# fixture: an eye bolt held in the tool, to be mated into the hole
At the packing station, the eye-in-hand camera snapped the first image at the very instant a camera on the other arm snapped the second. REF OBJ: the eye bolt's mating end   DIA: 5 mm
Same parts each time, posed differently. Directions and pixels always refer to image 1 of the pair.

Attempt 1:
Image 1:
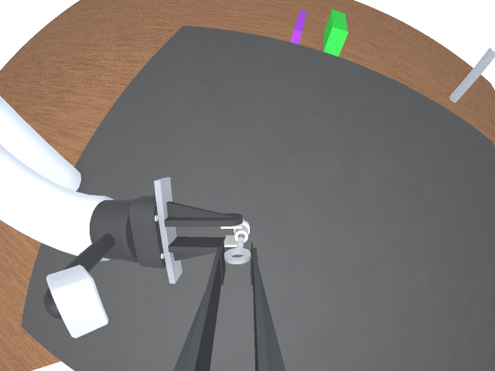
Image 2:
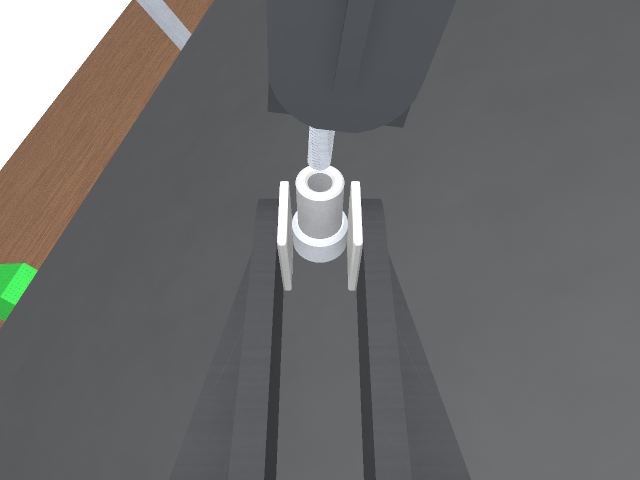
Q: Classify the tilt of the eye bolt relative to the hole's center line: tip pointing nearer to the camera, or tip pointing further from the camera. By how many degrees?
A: 4 deg nearer

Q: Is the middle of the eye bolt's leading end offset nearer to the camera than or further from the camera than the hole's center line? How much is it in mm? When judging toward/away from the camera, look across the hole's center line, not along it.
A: 0 mm

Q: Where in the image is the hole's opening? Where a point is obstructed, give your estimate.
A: (241, 237)

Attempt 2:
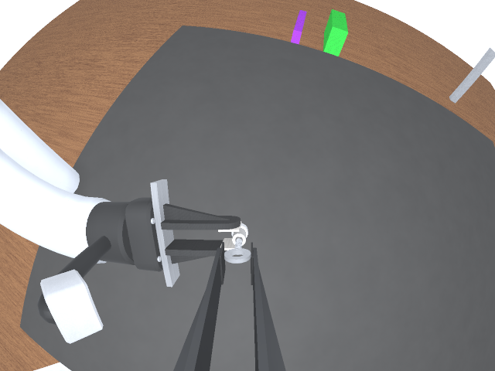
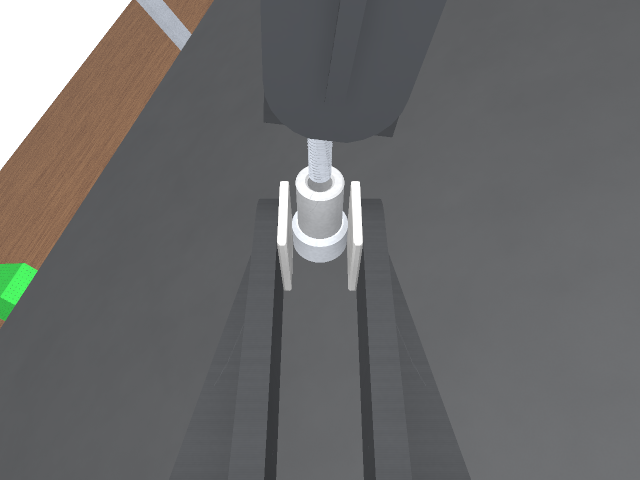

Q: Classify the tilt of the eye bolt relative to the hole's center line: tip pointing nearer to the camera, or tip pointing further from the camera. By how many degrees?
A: 0 deg

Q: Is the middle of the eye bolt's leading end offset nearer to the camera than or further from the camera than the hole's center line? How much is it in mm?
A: 0 mm

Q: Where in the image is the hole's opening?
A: (238, 240)

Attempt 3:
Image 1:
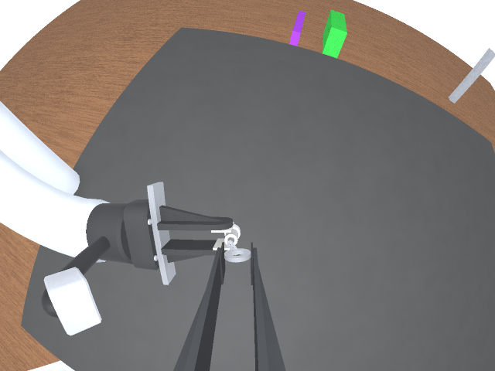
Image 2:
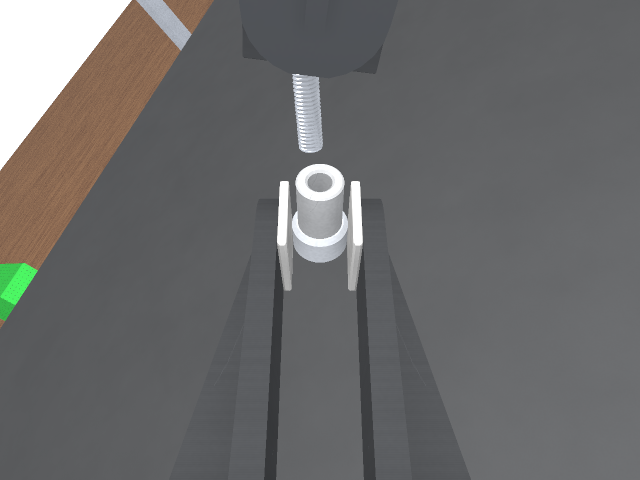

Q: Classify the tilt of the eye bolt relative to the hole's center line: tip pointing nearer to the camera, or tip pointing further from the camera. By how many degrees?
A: 7 deg further

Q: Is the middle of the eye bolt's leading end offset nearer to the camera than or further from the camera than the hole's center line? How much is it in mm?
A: 2 mm nearer

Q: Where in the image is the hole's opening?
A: (231, 240)

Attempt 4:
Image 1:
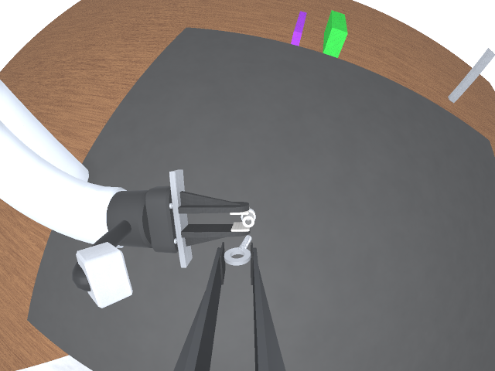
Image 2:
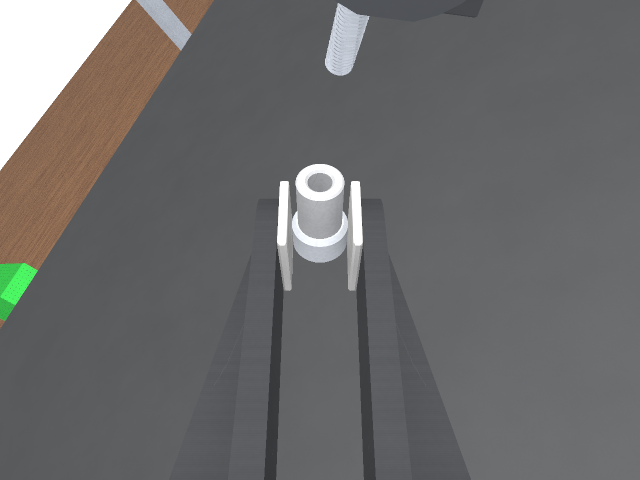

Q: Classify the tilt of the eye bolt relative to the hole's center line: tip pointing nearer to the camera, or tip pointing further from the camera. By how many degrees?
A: 9 deg nearer

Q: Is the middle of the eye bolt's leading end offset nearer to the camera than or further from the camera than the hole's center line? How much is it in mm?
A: 3 mm further

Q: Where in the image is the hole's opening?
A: (248, 222)

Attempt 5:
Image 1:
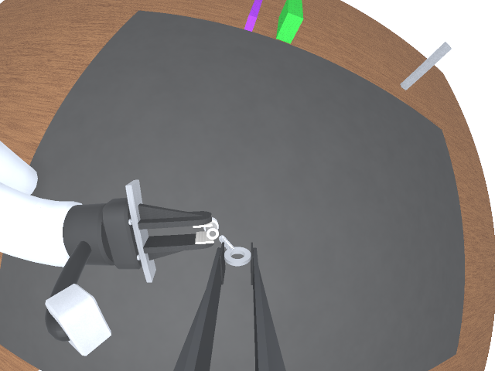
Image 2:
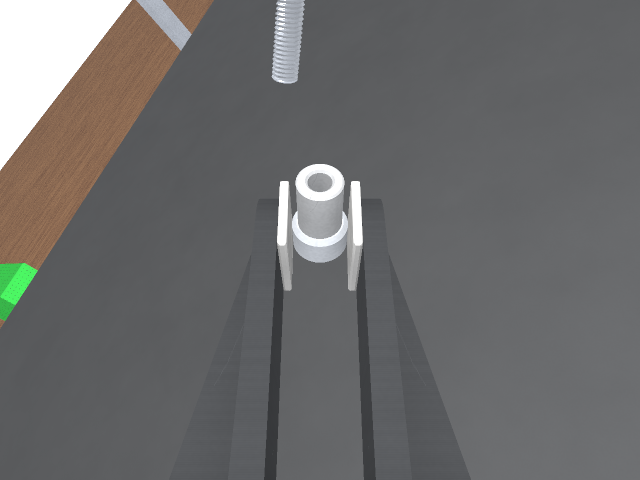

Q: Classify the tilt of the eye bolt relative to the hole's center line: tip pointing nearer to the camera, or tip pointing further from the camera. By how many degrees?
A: 9 deg nearer

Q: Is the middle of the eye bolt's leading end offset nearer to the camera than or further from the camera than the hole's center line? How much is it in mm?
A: 6 mm nearer

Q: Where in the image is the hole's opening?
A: (212, 234)

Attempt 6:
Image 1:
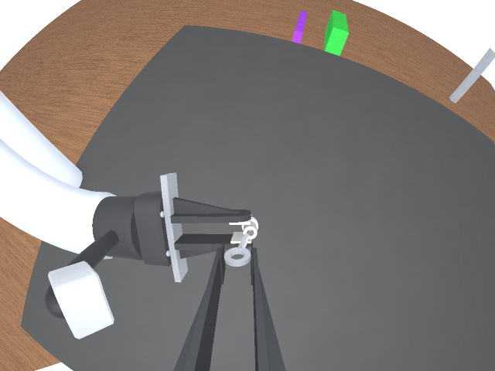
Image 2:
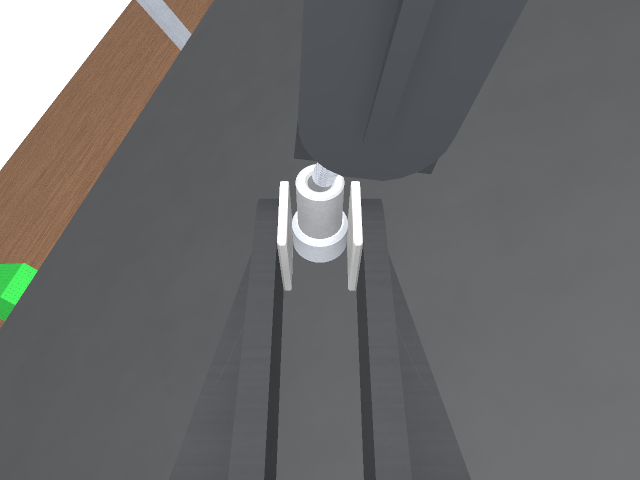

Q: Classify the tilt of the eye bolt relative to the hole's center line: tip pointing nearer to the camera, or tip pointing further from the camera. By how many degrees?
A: 13 deg nearer

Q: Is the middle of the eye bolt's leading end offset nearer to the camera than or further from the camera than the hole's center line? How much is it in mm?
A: 1 mm further

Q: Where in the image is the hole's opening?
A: (250, 233)
